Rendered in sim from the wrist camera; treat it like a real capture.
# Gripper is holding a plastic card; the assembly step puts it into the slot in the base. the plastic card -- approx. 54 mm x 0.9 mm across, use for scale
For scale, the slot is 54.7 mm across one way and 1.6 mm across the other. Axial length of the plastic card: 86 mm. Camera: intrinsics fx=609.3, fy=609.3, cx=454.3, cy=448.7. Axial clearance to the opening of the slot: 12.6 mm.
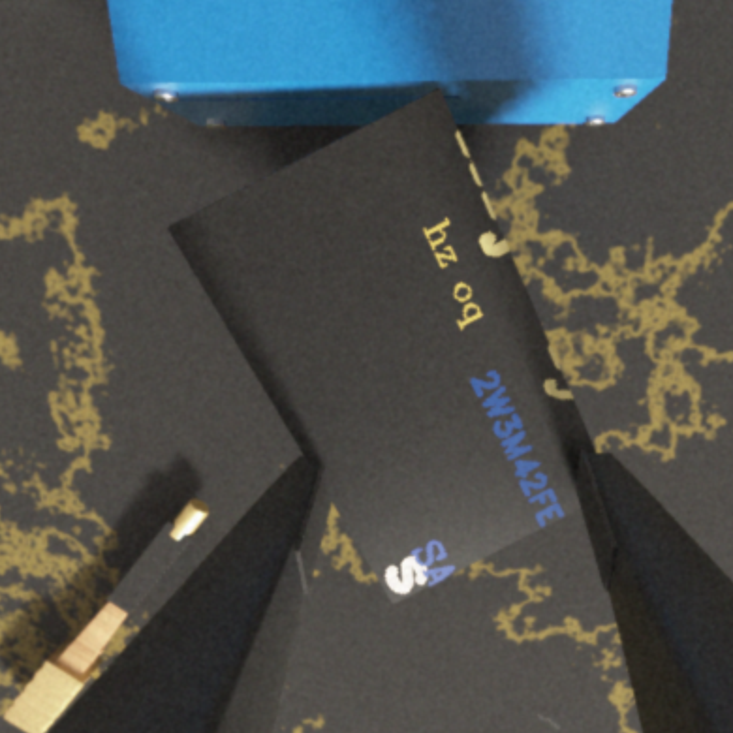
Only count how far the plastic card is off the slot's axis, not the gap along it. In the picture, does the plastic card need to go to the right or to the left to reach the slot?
It needs to go to the right.
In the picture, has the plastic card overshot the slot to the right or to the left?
It has overshot to the left.
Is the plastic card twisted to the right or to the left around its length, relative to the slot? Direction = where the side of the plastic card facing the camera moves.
right
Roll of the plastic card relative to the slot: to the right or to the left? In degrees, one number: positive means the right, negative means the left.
8.2
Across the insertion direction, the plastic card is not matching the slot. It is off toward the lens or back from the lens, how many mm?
Toward the lens, 14.4 mm.
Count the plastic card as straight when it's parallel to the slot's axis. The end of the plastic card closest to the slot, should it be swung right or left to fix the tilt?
It should be swung right.
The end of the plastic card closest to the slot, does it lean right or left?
It leans left.
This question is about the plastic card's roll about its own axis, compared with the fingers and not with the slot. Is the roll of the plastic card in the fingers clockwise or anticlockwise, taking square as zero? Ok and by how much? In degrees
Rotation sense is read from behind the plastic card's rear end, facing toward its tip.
clockwise, 8.6°
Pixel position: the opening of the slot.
(318, 98)
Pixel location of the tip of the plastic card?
(303, 157)
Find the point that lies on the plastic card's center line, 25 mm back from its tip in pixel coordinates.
(370, 288)
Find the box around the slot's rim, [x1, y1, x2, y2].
[179, 96, 456, 100]
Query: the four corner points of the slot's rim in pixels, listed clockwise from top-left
(179, 98), (456, 96), (456, 98), (183, 100)
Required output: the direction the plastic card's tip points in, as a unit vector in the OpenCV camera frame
[-0.43, -0.85, -0.30]
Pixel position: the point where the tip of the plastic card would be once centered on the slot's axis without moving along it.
(323, 169)
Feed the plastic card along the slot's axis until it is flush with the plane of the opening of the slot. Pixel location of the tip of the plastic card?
(297, 76)
